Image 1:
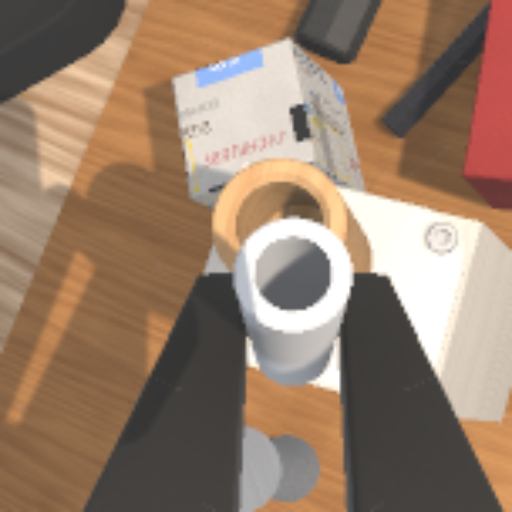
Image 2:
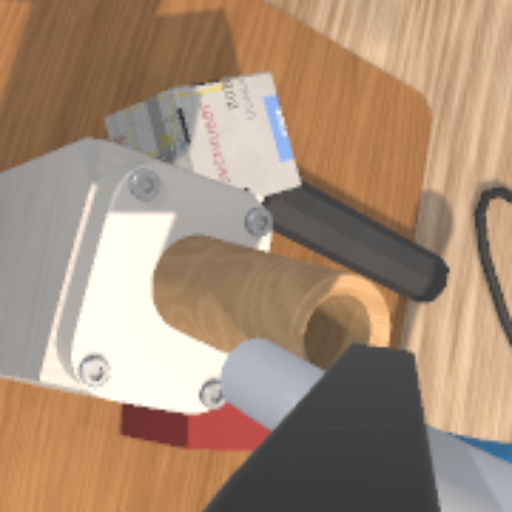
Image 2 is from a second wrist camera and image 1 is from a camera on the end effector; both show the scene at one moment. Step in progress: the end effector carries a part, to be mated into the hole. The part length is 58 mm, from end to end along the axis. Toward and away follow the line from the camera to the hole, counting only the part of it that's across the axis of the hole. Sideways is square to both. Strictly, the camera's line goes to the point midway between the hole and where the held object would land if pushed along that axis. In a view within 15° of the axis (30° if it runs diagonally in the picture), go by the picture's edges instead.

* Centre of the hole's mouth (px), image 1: [278, 223]
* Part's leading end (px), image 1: [293, 348]
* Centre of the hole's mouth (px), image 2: [343, 336]
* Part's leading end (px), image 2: [251, 372]
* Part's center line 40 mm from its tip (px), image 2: [452, 487]
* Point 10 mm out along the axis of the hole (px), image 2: [382, 348]
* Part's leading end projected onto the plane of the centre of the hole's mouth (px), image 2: [240, 368]
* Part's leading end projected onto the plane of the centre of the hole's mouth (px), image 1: [296, 349]
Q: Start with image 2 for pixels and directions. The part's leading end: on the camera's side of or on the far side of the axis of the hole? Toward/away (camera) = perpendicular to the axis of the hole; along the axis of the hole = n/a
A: Camera's side
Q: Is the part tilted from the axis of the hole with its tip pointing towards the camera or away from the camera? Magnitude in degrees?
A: Towards, 9°
